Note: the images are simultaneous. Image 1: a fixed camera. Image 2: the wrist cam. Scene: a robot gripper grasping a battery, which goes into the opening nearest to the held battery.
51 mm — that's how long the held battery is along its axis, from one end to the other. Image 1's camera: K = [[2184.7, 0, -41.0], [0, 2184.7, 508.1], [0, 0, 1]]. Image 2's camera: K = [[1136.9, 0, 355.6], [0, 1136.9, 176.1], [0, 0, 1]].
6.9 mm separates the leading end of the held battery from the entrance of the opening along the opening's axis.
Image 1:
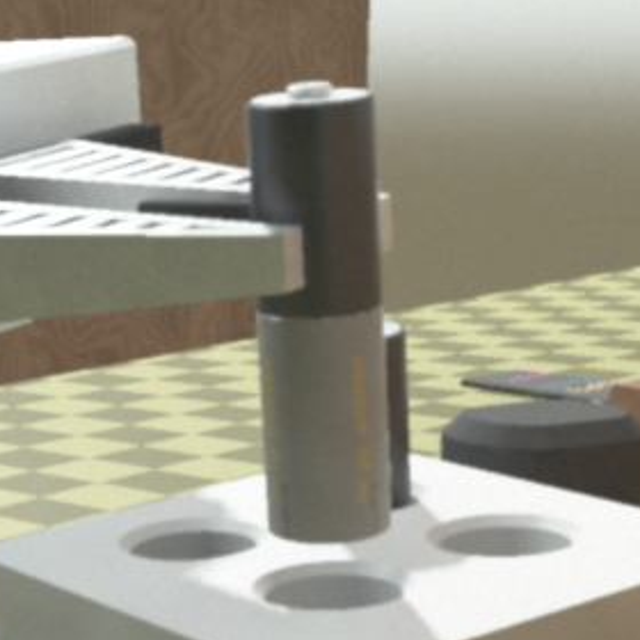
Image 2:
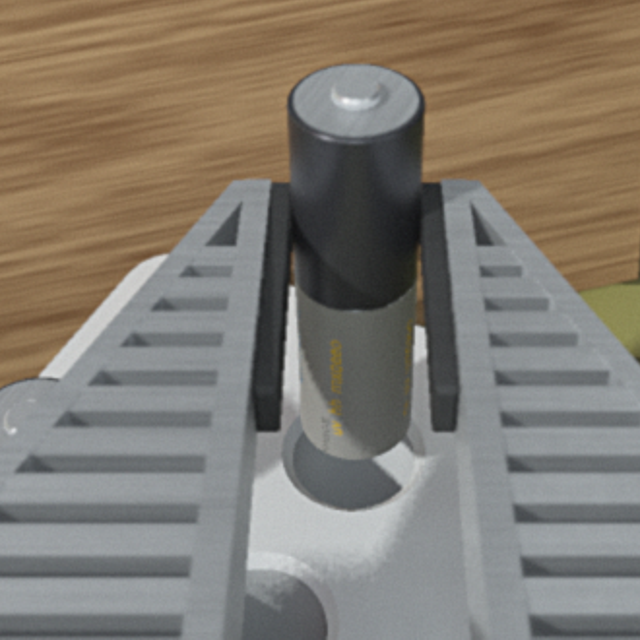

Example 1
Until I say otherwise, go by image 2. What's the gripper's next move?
It's lined up and straight, so push it straight in.
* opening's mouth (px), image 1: [333, 584]
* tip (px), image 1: [329, 529]
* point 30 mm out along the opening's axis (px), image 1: [322, 334]
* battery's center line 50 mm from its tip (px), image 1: [309, 96]
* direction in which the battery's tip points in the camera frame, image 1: [0.09, 0.96, 0.26]
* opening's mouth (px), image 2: [353, 450]
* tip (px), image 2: [356, 416]
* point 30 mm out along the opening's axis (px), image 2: [353, 287]
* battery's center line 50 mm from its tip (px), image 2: [356, 98]
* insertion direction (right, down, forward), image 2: [0.00, 0.78, 0.62]
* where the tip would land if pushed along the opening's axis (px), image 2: [356, 450]
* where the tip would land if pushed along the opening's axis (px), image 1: [331, 585]
